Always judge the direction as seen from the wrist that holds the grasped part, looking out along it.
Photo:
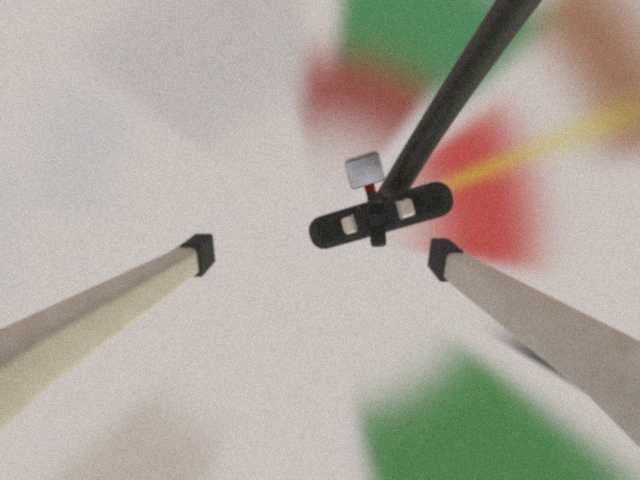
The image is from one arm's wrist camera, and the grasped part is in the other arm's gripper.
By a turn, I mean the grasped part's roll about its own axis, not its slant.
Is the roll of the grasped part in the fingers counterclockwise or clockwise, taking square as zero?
Counterclockwise
